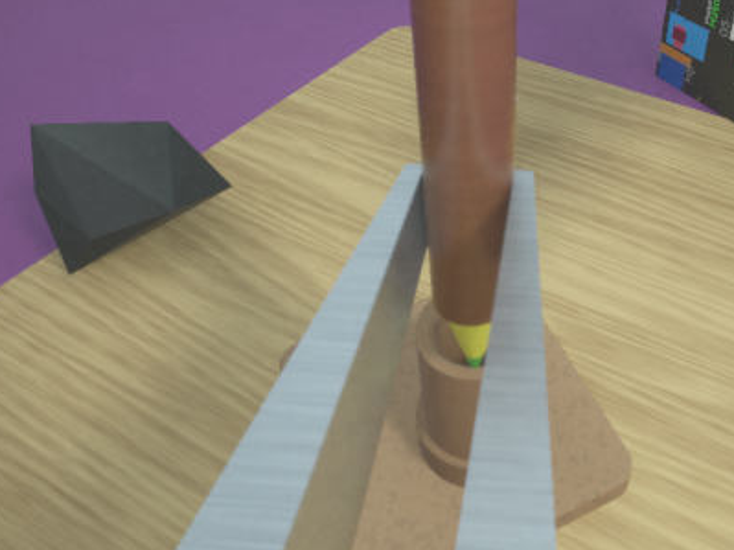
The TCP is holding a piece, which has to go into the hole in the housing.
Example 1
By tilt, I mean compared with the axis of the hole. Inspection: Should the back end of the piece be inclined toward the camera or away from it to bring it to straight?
The back end should be inclined 2.0° toward the camera.

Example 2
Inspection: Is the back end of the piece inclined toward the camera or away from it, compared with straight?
The back end is inclined 2.0° away from the camera.

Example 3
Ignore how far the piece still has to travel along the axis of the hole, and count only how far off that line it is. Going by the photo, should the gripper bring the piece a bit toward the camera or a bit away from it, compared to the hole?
A bit away from the camera, 11.9 mm.

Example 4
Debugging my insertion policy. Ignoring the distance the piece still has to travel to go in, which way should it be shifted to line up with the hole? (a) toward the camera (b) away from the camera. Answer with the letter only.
b

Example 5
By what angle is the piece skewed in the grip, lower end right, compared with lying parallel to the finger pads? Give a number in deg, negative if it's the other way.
0.0

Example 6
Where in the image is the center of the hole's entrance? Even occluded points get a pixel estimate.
[476, 327]

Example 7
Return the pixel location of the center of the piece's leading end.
[474, 365]

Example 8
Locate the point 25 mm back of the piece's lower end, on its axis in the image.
[472, 284]

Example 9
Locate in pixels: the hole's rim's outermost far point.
[475, 294]

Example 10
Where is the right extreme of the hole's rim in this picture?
[519, 325]

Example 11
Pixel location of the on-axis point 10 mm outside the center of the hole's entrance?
[476, 298]

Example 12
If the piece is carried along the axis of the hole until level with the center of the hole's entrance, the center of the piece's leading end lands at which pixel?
[474, 370]

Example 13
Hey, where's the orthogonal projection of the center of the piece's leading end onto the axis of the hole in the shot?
[476, 322]

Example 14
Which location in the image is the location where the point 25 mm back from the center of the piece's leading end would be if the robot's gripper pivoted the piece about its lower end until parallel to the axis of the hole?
[472, 288]
